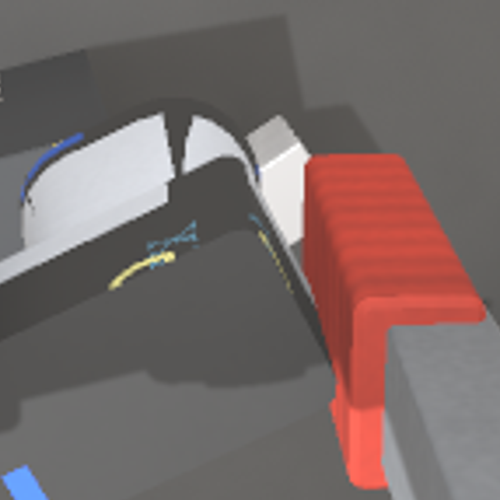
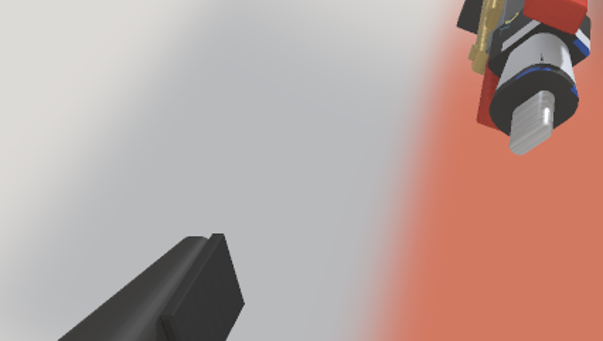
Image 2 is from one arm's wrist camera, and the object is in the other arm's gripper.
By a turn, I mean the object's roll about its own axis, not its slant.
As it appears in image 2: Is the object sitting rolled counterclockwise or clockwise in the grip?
Clockwise
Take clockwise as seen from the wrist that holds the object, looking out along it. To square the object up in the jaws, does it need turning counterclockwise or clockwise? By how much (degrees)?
26° clockwise
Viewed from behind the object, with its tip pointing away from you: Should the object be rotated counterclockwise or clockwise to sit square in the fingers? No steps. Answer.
Clockwise
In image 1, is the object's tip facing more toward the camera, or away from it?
Away
